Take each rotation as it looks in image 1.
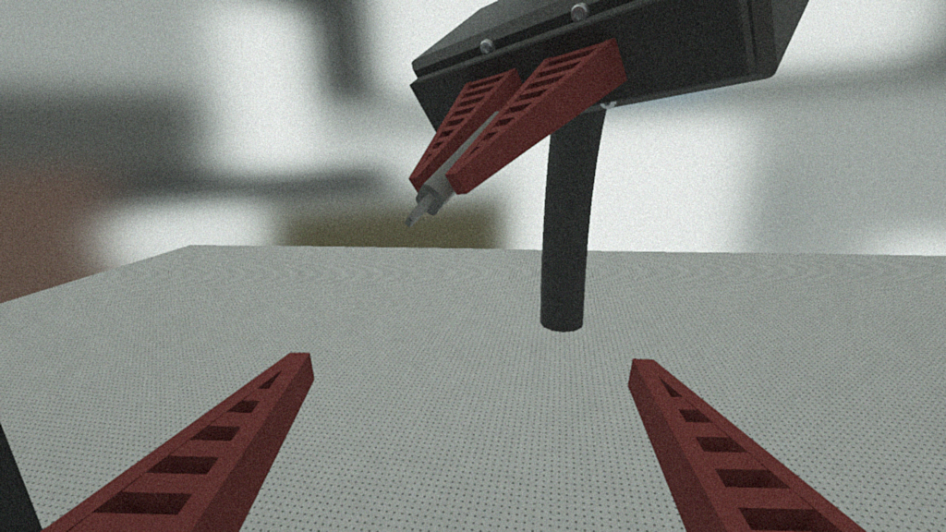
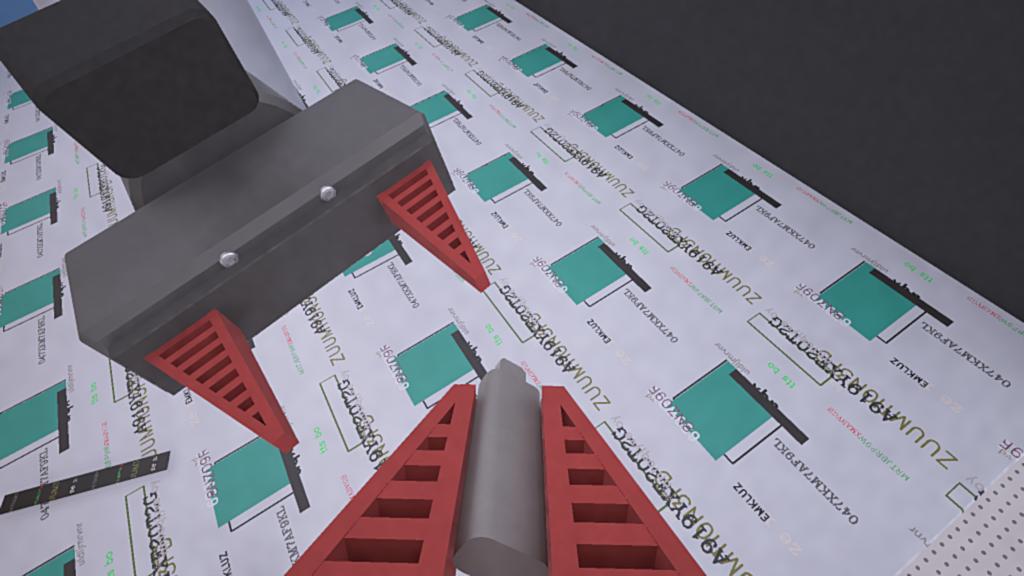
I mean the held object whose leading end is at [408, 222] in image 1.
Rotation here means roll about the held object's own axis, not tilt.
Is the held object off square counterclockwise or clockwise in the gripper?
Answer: counterclockwise

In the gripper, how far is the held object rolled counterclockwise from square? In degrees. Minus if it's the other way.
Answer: 32
